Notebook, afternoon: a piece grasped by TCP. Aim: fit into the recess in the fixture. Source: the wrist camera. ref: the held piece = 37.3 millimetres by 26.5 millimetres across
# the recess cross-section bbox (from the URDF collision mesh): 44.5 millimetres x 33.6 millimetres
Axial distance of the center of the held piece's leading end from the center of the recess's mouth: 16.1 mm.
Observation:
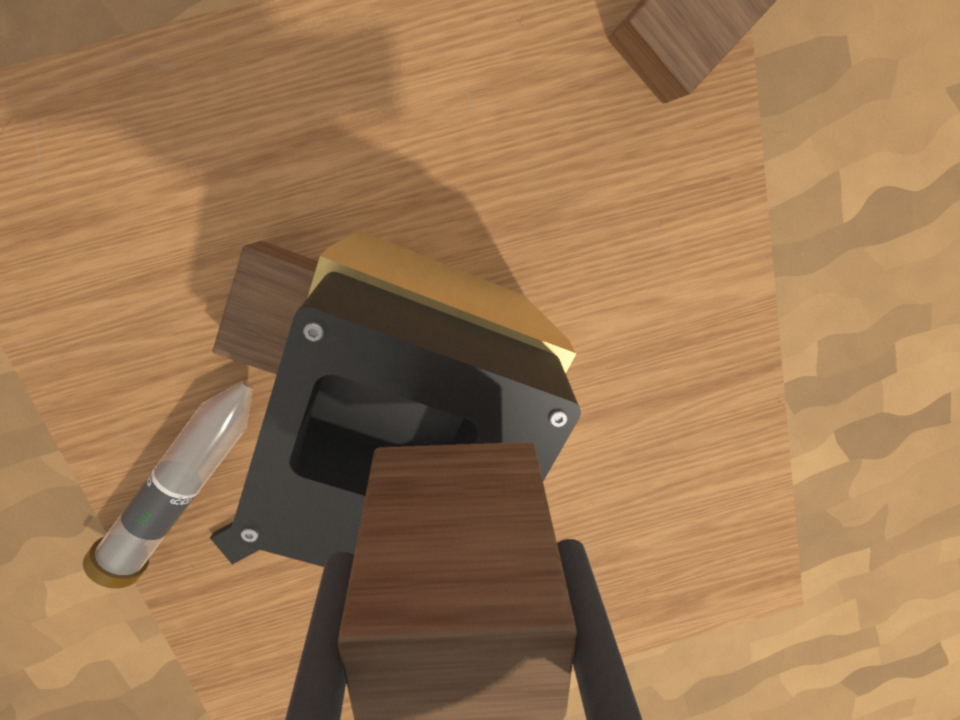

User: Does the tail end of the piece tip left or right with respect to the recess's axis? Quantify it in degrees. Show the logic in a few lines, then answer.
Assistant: Leading end at (456, 487)
30 mm back along its center line: (458, 592)
If it were straight, that would be at (456, 585)
The difference has a component of 3.1 px right
At about 5.14 px/mm, that's 3.1 / 5.14 = 0.6 mm
Its tail end leans asin(0.6 / 30) = 1° that way, so its leading end points left
So: right, 1°
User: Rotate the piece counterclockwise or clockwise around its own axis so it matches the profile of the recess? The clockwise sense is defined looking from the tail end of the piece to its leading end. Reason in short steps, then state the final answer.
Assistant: Across its leading end, its midline runs from (381, 490) to (530, 484)
Matched to the recess, that would run from (385, 466) to (523, 506)
So it's rolled about 23° counterclockwise
So: clockwise
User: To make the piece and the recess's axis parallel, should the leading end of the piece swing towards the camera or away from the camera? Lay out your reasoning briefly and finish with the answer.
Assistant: Leading end at (456, 487)
30 mm back along its center line: (458, 592)
If it were straight, that would be at (456, 585)
The difference has a component of 7.2 px away from the camera
At about 3.79 px/mm, that's 7.2 / 3.79 = 1.9 mm
Its tail end leans asin(1.9 / 30) = 4° that way, so its leading end points towards the camera
So: away
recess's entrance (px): (382, 449)
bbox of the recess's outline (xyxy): [285, 369, 483, 518]
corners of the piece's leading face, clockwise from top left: (376, 448), (532, 442), (528, 522), (386, 528)
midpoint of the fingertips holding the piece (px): (456, 563)
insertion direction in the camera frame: [-0.03, -0.42, 0.91]
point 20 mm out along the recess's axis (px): (372, 497)
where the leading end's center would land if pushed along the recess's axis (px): (456, 449)
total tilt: 4°
